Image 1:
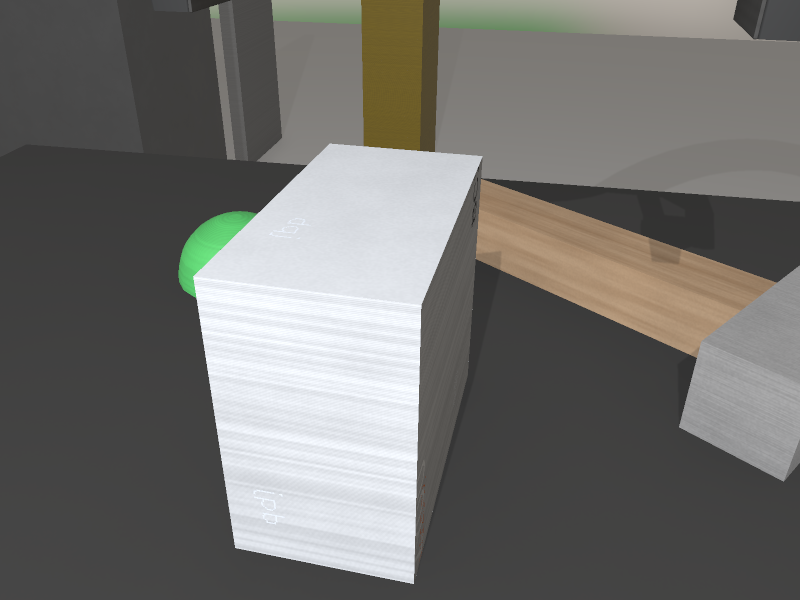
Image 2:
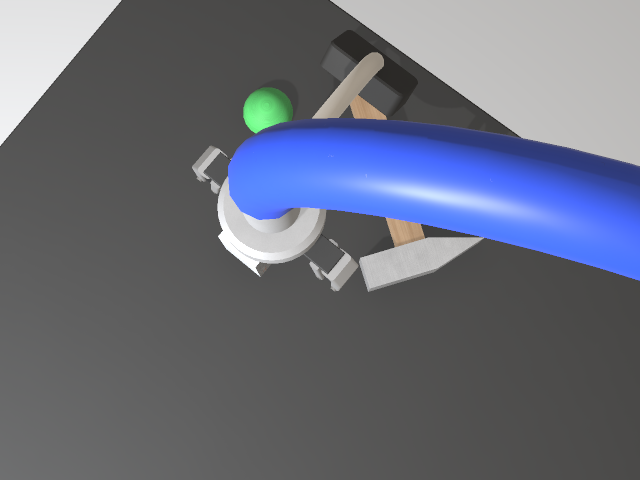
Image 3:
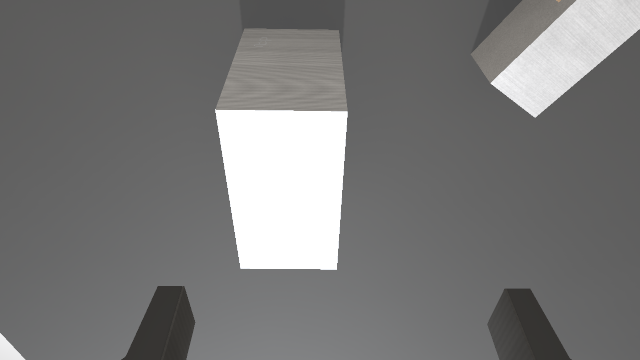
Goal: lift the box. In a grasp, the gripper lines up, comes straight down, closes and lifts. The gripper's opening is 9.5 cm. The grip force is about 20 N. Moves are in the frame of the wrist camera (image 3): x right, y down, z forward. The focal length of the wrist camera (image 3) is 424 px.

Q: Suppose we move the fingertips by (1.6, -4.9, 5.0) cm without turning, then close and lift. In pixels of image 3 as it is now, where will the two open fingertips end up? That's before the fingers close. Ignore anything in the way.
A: (262, 156) and (483, 158)

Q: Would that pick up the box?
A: No.
